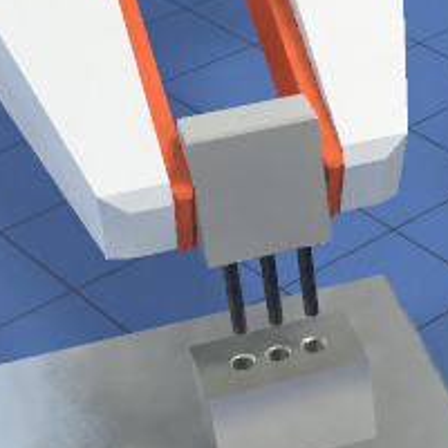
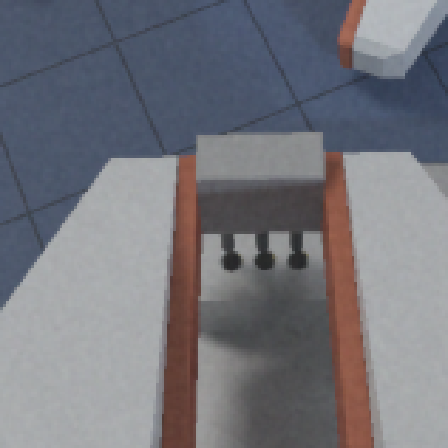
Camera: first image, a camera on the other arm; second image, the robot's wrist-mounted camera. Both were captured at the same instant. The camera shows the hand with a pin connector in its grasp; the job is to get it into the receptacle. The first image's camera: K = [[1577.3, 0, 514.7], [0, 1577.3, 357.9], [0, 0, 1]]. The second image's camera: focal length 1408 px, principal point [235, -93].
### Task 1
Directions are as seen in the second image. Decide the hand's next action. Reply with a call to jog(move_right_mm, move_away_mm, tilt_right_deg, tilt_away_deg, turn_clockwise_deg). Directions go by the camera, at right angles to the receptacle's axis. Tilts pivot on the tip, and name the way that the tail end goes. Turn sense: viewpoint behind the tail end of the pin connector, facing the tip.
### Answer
jog(0.2, -0.1, 0, 0, 0)
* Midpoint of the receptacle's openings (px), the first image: [278, 353]
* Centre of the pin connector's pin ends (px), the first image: [276, 321]
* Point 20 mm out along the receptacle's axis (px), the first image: [252, 176]
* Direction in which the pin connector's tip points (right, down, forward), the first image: [0.02, 0.78, 0.62]
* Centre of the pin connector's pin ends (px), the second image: [262, 245]
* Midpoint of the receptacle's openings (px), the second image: [264, 260]
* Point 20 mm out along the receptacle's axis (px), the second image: [263, 182]
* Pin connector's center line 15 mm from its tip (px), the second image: [260, 187]
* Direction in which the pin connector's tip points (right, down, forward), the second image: [0.02, 0.57, 0.82]
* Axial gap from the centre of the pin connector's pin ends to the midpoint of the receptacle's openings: 3.9 mm
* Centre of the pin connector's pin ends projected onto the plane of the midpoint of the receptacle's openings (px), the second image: [262, 259]
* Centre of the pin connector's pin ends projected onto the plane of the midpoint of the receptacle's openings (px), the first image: [280, 353]
